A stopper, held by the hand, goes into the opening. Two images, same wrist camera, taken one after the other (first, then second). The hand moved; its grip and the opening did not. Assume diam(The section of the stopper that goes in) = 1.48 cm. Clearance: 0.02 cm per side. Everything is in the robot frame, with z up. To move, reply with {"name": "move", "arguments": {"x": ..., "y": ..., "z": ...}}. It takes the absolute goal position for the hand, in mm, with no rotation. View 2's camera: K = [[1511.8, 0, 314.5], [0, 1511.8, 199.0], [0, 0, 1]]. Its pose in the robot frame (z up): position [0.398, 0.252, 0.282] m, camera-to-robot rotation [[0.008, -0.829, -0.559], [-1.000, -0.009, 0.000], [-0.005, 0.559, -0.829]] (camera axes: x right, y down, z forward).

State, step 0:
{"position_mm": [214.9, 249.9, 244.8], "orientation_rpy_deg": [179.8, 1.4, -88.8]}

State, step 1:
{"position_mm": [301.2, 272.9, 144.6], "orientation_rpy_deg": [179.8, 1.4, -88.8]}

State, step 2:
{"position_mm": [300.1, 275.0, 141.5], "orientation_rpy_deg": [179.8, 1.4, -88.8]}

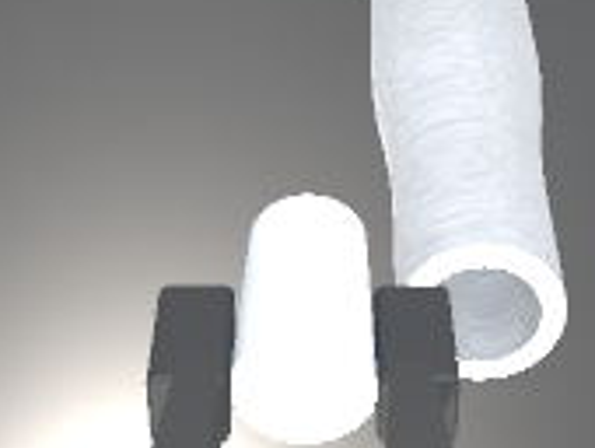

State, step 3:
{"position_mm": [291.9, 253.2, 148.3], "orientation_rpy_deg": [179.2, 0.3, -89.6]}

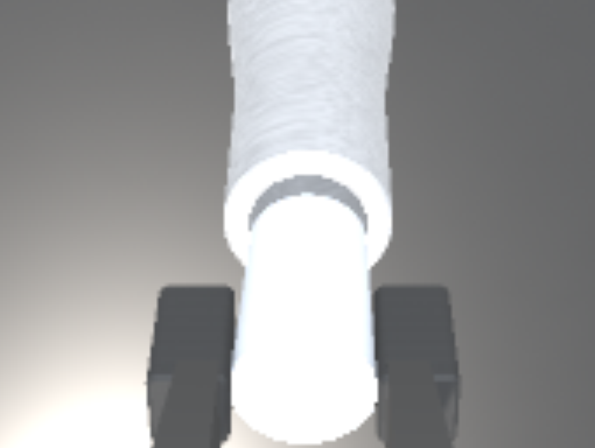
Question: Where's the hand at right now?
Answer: [291.9, 253.2, 148.3]
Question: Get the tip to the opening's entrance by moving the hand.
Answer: {"name": "move", "arguments": {"x": 287.0, "y": 253.3, "z": 137.7}}
